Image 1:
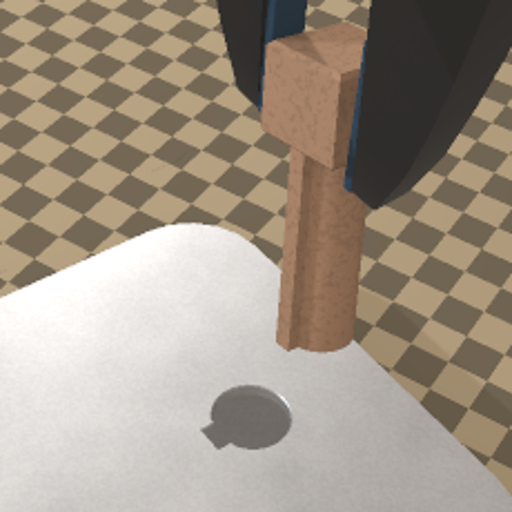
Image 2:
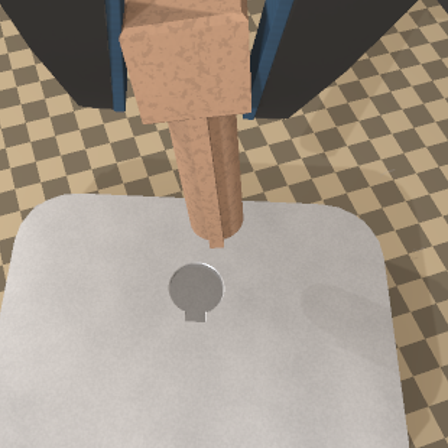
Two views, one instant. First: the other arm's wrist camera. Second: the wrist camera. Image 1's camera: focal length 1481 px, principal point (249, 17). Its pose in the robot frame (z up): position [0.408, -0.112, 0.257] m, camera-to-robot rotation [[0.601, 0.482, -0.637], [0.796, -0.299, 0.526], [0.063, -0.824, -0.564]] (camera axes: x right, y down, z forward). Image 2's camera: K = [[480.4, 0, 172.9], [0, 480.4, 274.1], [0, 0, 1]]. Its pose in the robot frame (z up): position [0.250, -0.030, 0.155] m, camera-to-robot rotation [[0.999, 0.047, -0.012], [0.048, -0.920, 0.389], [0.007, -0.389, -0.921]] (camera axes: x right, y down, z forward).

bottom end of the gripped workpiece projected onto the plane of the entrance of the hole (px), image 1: (308, 403)
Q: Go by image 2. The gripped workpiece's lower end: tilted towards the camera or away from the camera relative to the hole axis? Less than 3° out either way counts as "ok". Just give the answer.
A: towards
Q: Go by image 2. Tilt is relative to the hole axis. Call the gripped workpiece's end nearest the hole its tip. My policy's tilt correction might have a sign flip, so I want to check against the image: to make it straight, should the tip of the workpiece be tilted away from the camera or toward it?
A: The tip should be tilted away from the camera.
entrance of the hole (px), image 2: (196, 287)
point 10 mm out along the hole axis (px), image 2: (198, 274)
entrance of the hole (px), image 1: (251, 416)
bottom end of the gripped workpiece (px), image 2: (216, 218)
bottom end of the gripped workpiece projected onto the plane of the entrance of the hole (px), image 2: (210, 252)
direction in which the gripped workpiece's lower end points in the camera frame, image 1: [-0.06, 0.93, 0.37]
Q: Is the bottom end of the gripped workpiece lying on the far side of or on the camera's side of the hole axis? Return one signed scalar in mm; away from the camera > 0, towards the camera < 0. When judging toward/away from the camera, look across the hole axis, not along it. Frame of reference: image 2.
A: 12
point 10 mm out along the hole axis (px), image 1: (254, 382)
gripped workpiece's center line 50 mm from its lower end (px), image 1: (338, 102)
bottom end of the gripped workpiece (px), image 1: (317, 331)
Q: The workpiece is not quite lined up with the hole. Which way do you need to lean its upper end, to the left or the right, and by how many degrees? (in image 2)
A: To the right, 11°
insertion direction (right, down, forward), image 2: [-0.01, 0.39, 0.92]
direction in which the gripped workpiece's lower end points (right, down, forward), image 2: [0.16, 0.51, 0.84]
